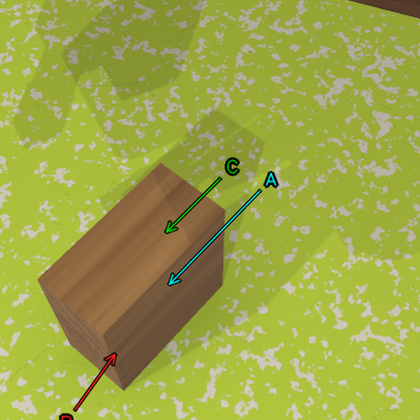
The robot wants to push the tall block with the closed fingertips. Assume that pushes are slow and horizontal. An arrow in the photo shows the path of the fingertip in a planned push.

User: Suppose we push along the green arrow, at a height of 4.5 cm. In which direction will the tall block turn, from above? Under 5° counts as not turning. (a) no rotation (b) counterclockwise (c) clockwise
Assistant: a
